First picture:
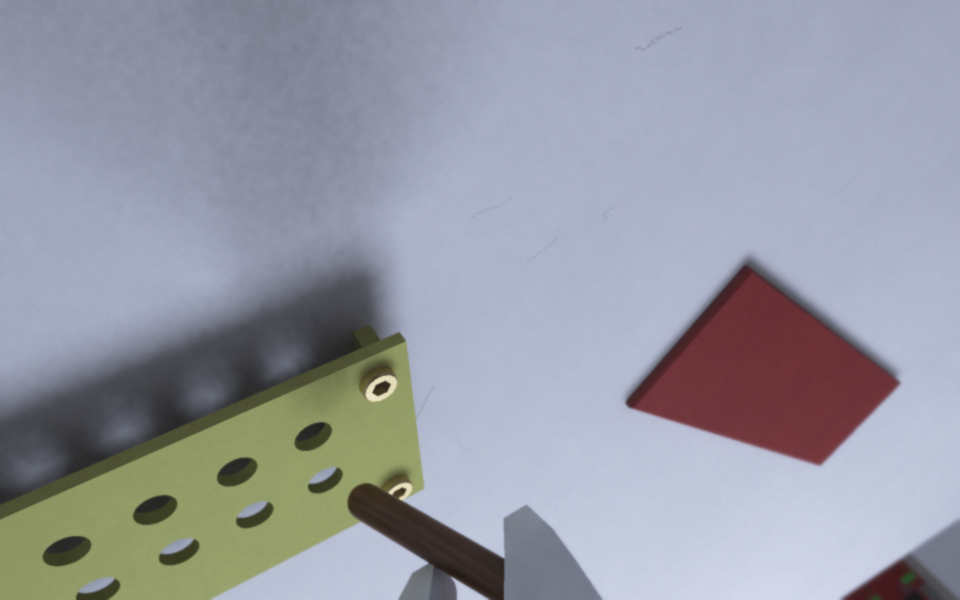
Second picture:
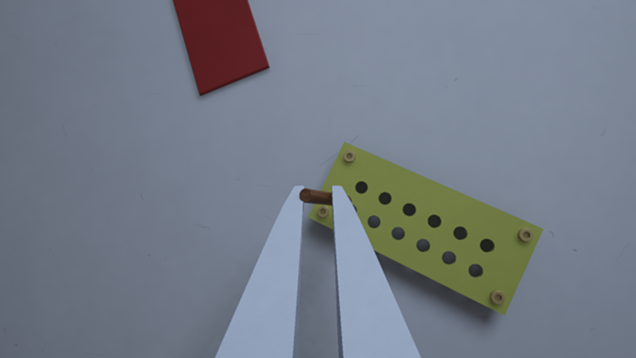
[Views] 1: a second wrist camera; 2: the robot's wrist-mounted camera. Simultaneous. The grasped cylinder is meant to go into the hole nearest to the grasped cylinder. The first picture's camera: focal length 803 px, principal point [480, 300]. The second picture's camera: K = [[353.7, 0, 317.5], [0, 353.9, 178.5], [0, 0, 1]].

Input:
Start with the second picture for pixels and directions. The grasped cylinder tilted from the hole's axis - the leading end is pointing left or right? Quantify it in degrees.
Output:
right, 24 degrees
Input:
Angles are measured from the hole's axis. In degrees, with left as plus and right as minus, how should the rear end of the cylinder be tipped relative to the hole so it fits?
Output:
-24°
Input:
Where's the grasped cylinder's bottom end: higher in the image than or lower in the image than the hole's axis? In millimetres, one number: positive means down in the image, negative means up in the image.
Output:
-3.4
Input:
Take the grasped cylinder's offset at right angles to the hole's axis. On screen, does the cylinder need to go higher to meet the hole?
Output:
No
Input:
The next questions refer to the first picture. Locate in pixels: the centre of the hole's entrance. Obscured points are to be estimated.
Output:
[313, 436]
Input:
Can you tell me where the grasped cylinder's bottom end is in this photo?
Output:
[353, 494]
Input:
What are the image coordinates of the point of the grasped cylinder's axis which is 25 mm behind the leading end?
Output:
[491, 575]
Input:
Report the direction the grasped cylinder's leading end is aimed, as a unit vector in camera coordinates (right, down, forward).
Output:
[-0.79, -0.28, 0.55]
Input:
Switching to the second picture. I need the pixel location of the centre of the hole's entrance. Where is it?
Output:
[350, 210]
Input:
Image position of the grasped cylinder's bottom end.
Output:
[348, 201]
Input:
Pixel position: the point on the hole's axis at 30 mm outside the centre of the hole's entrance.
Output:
[343, 207]
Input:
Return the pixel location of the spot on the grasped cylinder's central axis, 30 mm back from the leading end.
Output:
[307, 195]
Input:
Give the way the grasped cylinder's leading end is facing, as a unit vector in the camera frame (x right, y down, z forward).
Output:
[0.57, 0.12, 0.81]
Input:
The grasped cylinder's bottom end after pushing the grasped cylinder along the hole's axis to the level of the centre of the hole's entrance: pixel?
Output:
[350, 203]
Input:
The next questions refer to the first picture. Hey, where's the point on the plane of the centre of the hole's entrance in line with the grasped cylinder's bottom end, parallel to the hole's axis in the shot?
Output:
[325, 444]
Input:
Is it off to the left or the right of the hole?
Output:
right
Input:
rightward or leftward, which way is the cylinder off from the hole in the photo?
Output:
rightward
